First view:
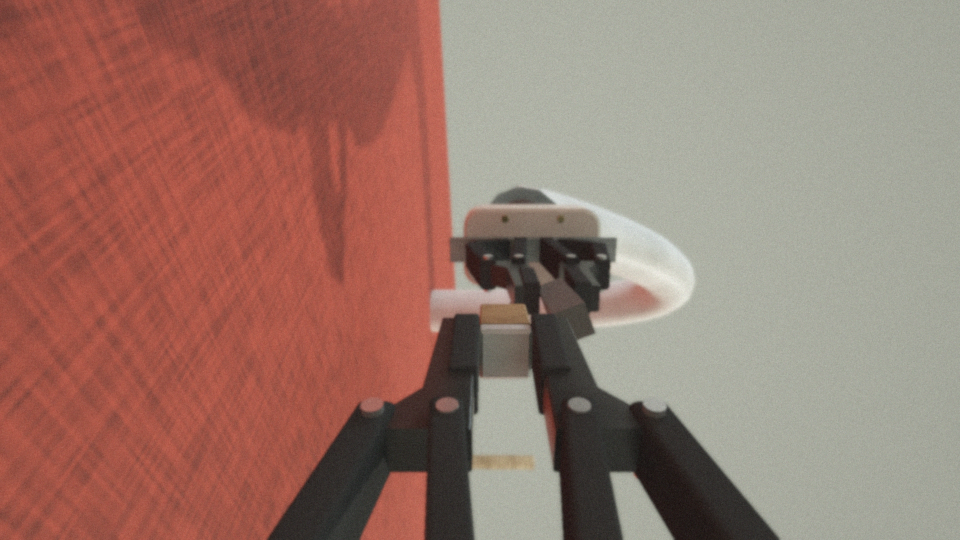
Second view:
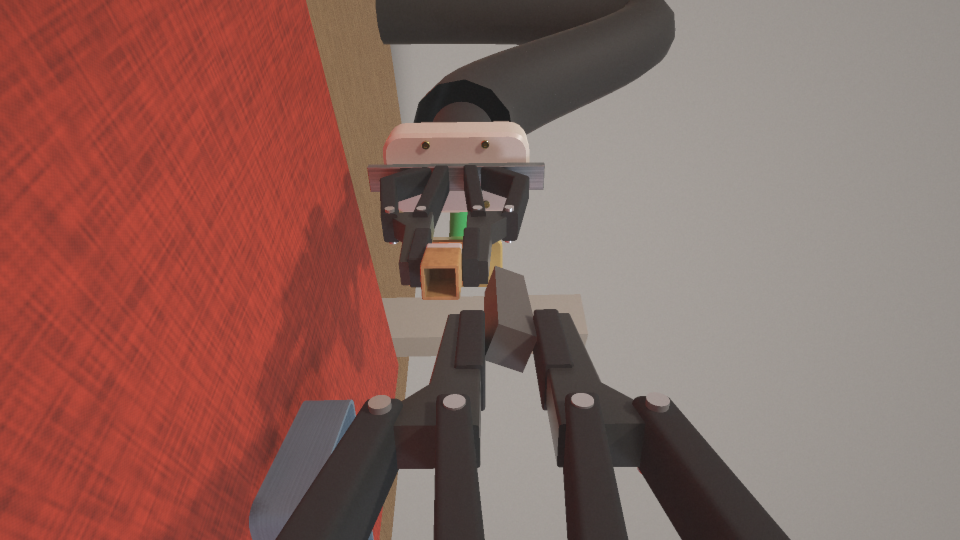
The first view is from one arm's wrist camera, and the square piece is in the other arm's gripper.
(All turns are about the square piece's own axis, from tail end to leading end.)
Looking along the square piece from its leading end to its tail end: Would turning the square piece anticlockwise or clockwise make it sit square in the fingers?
Clockwise

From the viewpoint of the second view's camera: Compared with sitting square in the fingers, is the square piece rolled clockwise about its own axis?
Yes

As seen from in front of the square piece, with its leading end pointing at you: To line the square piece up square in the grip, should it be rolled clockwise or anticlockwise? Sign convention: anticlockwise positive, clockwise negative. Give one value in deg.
-21

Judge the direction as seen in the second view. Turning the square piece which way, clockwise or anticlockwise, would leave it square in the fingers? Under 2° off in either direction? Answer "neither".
Anticlockwise
